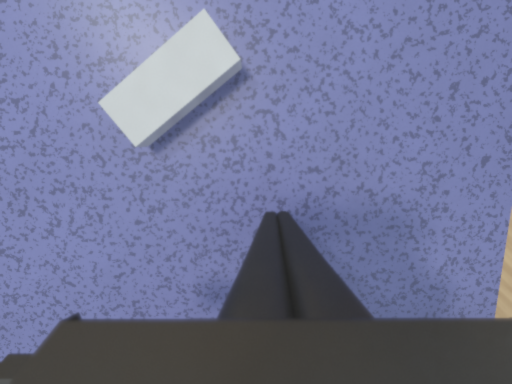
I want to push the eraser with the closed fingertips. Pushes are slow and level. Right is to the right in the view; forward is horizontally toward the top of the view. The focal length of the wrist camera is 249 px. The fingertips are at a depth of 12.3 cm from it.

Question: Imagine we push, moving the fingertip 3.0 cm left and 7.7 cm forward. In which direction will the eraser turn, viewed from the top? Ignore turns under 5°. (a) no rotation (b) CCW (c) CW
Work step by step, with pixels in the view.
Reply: The push goes from (276, 219) to (209, 50).
In the view, it goes mostly up.
The center of mass is at (173, 84).
The push's line passes right of the center of mass.
Pushing up, right of the center of mass, turns it counterclockwise.
Answer: b
